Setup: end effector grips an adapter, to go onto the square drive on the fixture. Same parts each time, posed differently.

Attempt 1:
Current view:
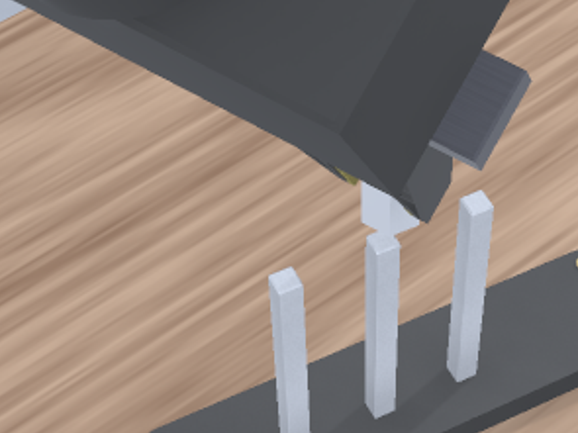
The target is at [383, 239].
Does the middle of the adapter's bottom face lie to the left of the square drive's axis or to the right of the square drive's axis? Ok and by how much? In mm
2 mm right

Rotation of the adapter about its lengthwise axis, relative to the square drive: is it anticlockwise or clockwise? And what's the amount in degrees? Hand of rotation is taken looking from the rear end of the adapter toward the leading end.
1° clockwise

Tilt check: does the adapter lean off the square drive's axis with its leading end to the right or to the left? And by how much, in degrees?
0°

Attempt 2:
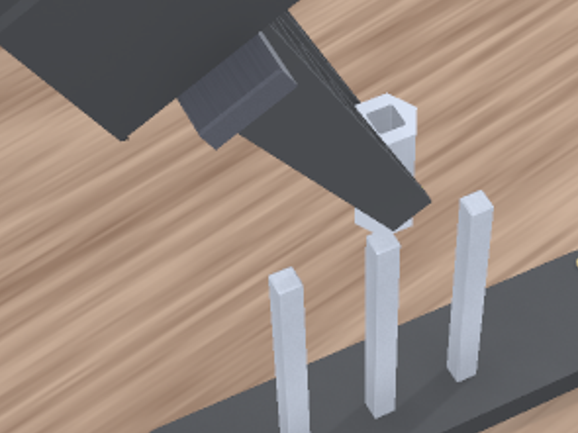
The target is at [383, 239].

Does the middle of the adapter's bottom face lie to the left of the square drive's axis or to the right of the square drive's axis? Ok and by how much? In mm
0 mm

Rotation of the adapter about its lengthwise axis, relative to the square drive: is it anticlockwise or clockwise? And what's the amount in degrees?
0°

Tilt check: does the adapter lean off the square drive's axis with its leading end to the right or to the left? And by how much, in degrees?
0°

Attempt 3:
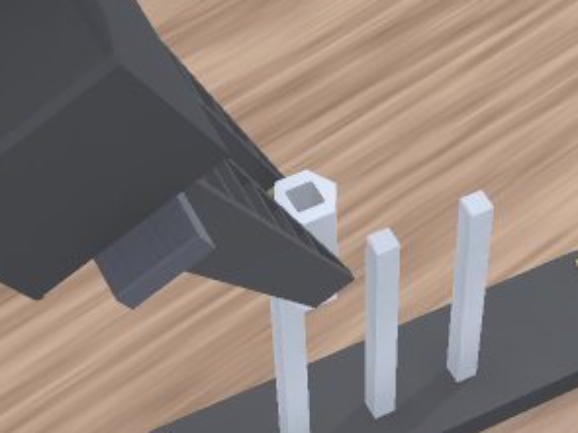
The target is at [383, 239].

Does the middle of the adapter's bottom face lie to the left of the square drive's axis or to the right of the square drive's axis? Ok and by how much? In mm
18 mm left

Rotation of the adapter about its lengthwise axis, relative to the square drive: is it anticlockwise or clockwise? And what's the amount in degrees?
1° anticlockwise

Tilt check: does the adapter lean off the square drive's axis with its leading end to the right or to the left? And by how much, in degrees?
0°
